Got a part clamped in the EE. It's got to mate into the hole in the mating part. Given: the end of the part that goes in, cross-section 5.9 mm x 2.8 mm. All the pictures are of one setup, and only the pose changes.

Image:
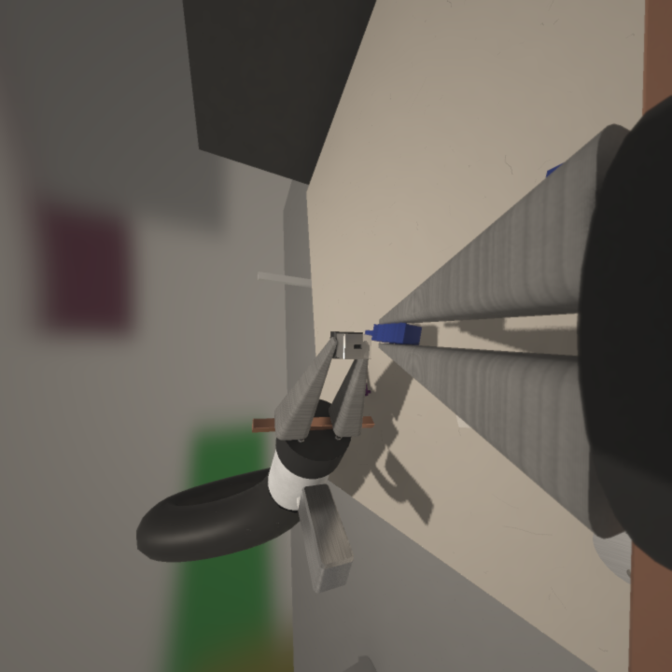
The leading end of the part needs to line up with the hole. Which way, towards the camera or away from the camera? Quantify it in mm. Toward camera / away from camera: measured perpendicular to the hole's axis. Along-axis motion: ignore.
towards, 3.4 mm
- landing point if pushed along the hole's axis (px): x=363, y=333

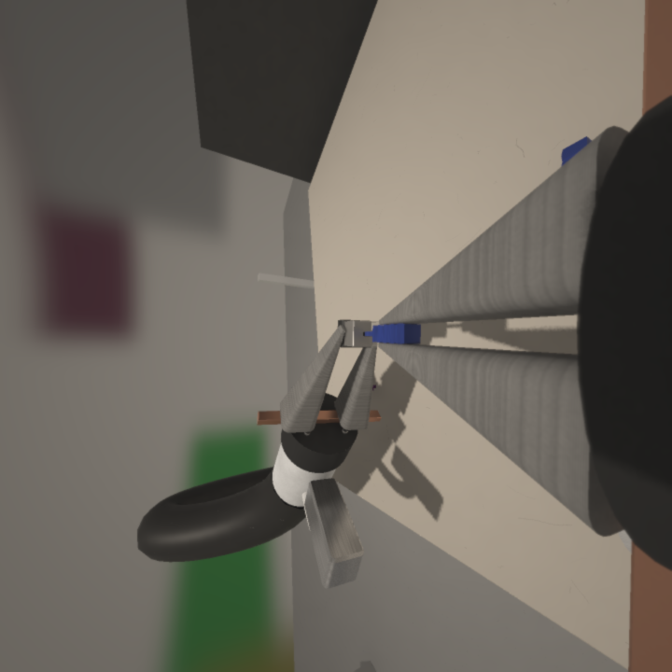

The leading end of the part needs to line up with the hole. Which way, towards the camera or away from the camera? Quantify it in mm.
0.0 mm
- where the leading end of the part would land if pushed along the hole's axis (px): x=367, y=333

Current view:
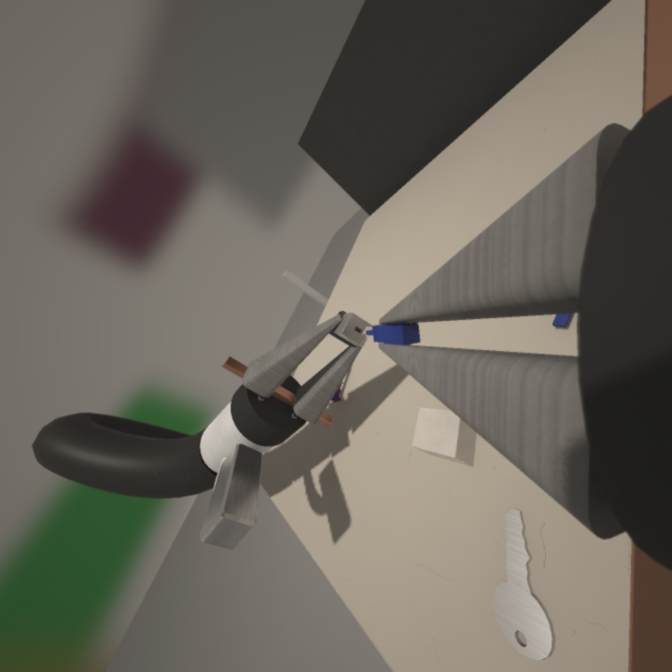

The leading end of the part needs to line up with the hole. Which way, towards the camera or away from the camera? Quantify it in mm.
towards, 1.0 mm
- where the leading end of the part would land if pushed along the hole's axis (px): x=359, y=331

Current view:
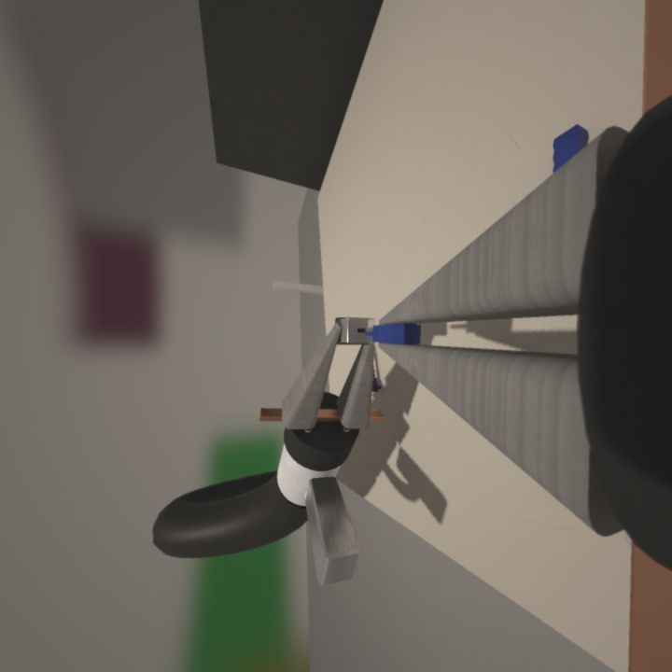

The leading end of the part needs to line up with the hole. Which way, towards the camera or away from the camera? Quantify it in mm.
towards, 2.5 mm
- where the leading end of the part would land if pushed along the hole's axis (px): x=365, y=334
